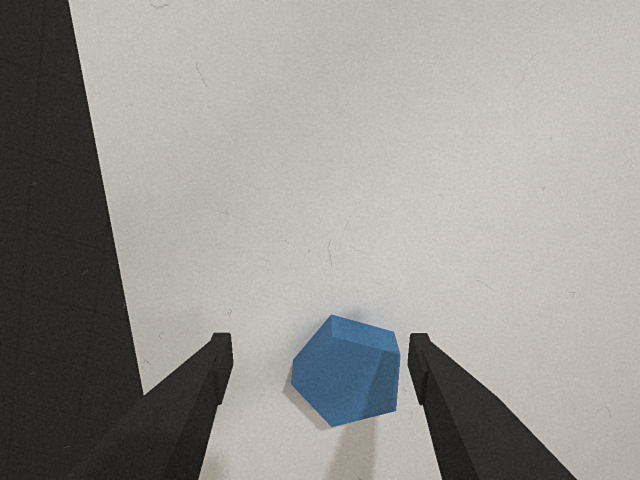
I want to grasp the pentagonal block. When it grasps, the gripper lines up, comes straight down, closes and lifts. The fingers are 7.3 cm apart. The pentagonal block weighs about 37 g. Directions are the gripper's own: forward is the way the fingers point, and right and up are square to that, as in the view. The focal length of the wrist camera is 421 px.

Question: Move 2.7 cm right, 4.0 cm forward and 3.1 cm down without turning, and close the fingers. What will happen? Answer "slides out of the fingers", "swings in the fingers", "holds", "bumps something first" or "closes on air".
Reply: bumps something first

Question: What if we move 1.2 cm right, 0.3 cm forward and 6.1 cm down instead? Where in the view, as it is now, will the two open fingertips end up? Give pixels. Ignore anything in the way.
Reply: [268, 452] and [422, 452]

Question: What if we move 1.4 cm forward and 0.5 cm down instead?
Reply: [239, 339] and [401, 339]
